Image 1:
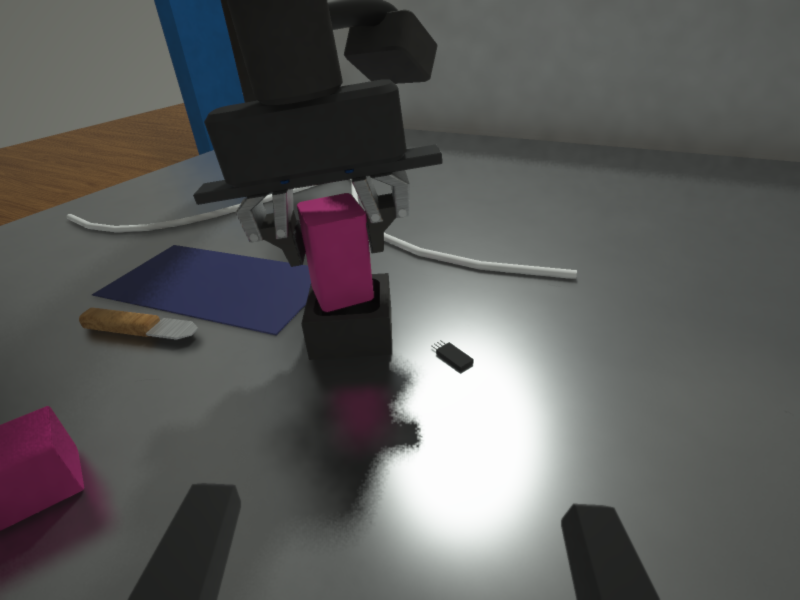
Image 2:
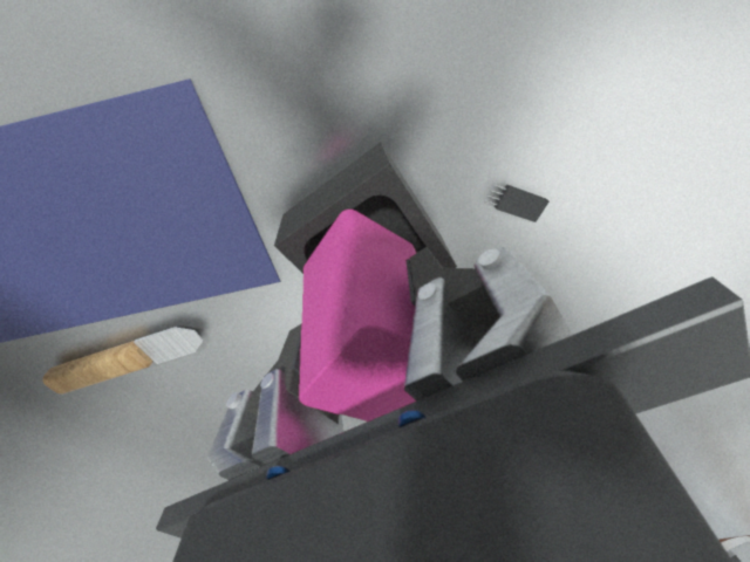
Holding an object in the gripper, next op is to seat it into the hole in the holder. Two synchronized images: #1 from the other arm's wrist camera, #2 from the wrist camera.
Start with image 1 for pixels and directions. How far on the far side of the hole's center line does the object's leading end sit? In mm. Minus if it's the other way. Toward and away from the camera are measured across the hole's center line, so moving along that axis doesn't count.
+3.2

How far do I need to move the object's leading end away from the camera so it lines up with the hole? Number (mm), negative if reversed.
-3.2

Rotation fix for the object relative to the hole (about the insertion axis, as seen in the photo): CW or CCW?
CW

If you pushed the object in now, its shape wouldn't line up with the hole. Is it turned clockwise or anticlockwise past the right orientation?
It's turned anticlockwise past it.

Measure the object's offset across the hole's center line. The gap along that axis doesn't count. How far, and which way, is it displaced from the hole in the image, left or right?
3.2 mm left

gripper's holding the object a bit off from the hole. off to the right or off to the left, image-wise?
to the left

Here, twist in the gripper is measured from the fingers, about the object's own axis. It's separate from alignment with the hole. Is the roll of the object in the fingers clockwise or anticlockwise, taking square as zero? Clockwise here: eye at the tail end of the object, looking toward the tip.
Anticlockwise

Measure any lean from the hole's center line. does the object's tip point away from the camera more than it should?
yes

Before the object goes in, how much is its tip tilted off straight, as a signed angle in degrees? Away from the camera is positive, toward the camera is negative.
+4°
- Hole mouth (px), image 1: (348, 296)
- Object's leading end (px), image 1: (342, 291)
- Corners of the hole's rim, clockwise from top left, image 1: (319, 281), (380, 277), (380, 312), (311, 316)
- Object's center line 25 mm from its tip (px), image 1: (337, 258)
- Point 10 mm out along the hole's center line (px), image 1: (346, 282)
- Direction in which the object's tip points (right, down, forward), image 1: [0.04, 0.79, 0.61]
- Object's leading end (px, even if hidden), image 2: (358, 259)
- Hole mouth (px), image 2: (370, 257)
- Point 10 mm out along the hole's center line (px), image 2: (372, 271)
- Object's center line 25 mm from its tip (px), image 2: (366, 301)
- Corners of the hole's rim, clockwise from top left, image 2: (295, 248), (384, 186), (439, 265), (358, 313)
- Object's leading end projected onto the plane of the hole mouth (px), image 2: (358, 257)
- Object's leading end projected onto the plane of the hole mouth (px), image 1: (342, 294)
